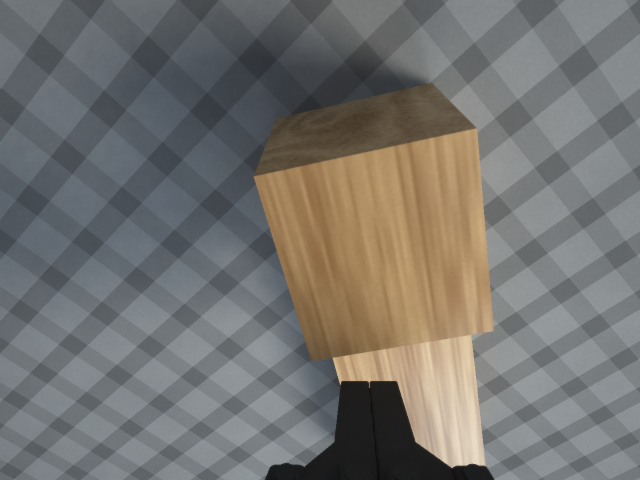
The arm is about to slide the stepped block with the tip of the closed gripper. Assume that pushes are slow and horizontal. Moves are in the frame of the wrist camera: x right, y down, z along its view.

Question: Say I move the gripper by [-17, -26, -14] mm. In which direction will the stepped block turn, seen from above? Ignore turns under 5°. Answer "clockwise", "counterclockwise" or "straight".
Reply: clockwise

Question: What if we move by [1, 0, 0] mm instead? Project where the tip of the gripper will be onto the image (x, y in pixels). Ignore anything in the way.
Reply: [373, 402]

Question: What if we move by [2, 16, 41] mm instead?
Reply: [363, 409]

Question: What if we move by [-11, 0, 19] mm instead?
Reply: [327, 383]

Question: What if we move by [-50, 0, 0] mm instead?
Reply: [187, 402]

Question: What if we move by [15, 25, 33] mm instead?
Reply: [401, 442]

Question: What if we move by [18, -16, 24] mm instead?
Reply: [416, 330]

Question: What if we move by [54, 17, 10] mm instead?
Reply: [544, 448]
